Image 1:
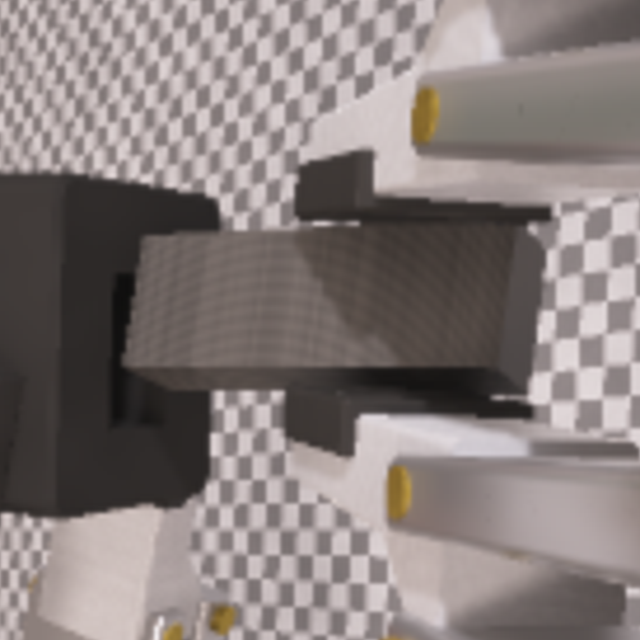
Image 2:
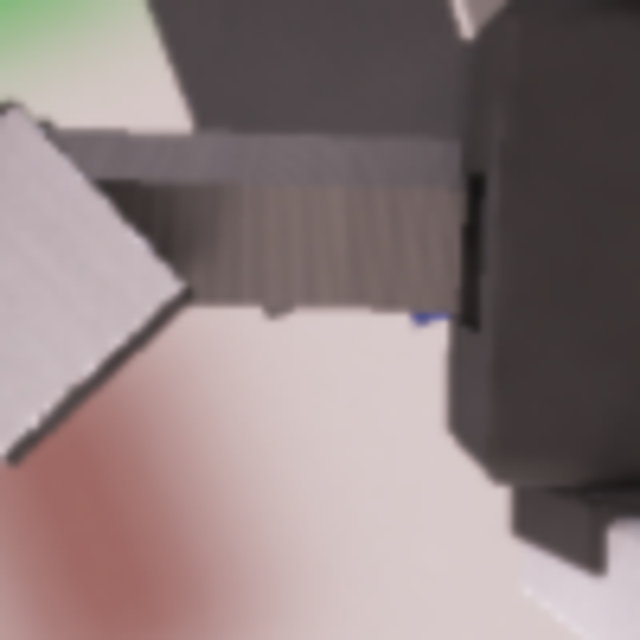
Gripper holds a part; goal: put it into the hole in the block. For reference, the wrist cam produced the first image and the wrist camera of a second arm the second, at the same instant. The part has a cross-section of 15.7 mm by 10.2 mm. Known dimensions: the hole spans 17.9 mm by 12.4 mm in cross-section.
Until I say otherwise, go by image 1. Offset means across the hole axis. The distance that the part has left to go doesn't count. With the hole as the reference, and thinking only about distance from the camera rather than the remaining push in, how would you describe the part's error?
Further from the camera than the target
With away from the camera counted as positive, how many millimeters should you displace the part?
-2 mm
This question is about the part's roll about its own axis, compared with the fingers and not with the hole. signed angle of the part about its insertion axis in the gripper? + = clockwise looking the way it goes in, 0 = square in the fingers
+17°
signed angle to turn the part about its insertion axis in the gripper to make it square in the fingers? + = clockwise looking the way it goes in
-17°
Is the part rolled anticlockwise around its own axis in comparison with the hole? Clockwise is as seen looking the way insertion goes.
no
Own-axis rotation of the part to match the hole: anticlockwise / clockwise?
anticlockwise
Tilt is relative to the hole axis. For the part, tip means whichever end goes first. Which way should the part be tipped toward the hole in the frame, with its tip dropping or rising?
rising
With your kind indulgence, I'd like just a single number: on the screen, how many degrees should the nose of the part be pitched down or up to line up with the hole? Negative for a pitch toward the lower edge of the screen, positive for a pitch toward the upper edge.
+3°
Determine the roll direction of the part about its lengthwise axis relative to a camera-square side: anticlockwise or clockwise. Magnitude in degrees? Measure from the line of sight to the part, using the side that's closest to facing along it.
clockwise, 18°
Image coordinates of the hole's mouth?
(140, 351)
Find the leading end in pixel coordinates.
(156, 314)
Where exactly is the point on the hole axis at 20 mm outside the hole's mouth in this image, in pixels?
(288, 361)
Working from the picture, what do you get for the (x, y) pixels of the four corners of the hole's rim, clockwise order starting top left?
(113, 272), (171, 276), (165, 424), (108, 429)
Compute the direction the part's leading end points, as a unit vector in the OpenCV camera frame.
[-0.85, -0.08, 0.52]
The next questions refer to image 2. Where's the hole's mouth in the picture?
(470, 251)
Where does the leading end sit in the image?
(458, 224)
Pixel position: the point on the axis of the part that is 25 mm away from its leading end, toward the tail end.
(157, 215)
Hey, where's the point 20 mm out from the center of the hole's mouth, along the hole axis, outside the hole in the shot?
(223, 242)
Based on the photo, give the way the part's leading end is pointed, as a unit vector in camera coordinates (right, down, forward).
[1.00, 0.03, 0.00]
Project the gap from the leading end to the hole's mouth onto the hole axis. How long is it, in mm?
1 mm
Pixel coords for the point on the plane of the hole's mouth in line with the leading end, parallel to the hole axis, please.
(466, 225)
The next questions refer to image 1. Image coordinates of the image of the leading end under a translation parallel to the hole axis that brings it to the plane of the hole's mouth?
(151, 314)
